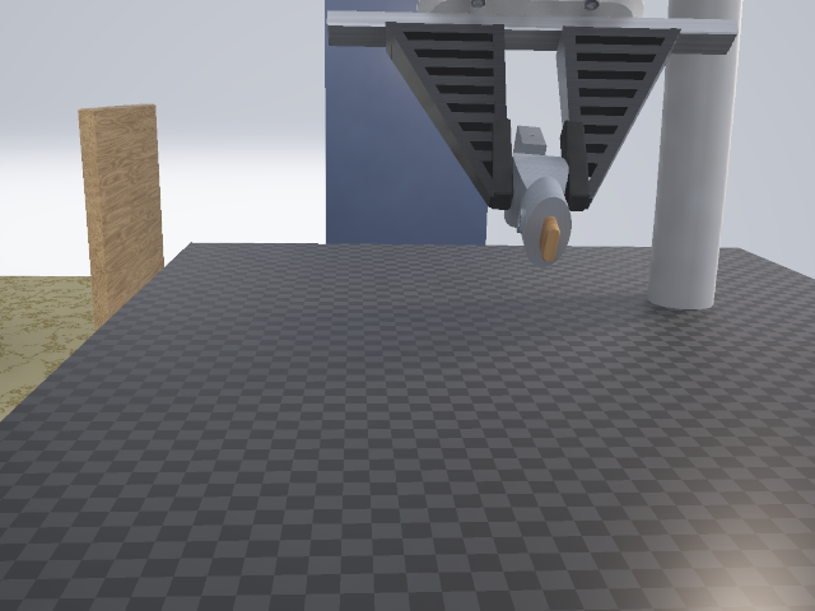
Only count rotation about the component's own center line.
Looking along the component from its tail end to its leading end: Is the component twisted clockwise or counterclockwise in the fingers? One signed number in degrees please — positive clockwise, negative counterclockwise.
-4
